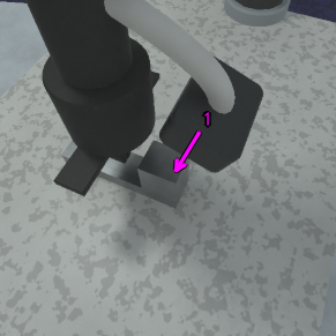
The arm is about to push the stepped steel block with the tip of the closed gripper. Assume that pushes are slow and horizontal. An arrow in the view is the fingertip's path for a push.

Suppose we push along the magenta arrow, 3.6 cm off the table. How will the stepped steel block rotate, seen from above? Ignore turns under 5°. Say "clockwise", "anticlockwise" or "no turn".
clockwise
